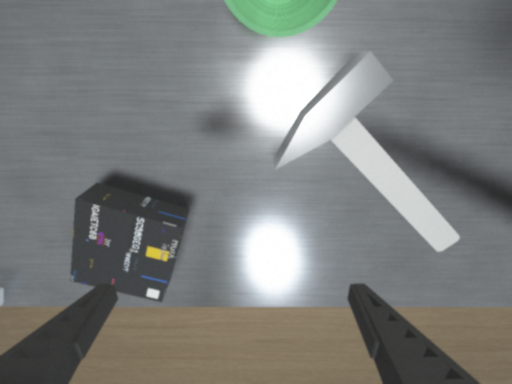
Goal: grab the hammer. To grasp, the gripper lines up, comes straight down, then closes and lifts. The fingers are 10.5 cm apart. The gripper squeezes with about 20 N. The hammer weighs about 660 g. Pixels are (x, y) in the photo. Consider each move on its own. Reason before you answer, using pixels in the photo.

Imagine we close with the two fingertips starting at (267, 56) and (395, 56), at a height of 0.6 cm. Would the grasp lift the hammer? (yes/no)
Way in: clear.
The fingers overlap it by 2.3 cm from their tips.
They meet a corner or a slope.
That's too steep for friction to hold.
Answer: no

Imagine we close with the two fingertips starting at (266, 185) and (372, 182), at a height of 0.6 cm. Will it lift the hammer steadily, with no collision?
Way in: a finger hits the hammer at (379, 191).
Answer: No
